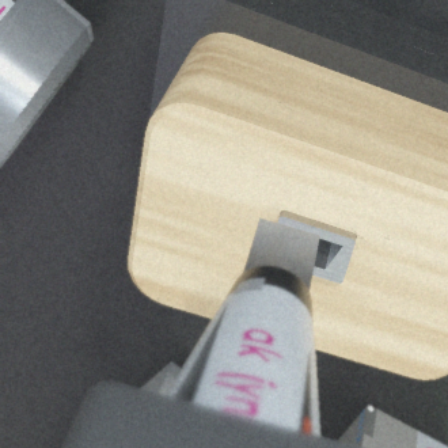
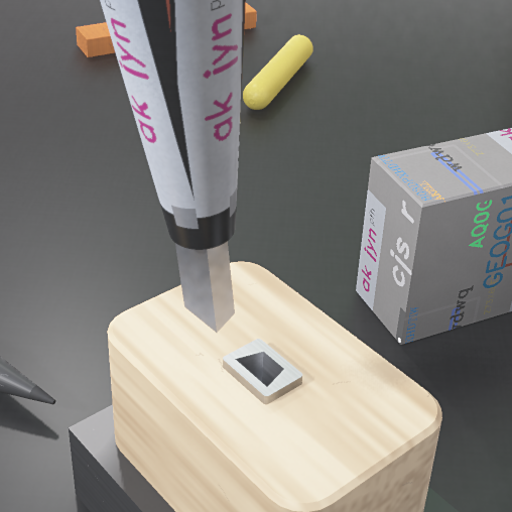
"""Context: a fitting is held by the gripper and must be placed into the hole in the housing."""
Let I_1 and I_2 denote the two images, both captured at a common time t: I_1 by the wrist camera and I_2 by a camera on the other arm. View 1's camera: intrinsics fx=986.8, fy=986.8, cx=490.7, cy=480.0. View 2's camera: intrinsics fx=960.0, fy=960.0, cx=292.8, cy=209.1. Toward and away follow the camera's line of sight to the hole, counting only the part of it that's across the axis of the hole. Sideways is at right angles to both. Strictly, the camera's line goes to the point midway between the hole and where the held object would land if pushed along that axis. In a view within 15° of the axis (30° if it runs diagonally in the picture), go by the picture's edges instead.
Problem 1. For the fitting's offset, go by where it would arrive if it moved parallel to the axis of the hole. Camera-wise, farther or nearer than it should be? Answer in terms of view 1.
Nearer

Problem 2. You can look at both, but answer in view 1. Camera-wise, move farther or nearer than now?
Farther

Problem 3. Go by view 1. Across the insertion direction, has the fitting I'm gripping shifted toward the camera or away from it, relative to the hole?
It has shifted toward the camera.

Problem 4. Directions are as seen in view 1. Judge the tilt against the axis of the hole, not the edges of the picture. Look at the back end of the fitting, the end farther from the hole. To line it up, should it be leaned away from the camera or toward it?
Away

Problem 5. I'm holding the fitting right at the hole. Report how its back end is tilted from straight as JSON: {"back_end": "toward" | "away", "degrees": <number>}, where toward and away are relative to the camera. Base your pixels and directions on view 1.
{"back_end": "toward", "degrees": 6}

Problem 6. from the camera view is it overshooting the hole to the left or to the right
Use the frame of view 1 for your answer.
to the left

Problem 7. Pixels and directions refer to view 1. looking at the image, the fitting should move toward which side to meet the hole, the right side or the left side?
the right side

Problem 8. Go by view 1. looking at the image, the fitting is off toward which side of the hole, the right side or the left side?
the left side
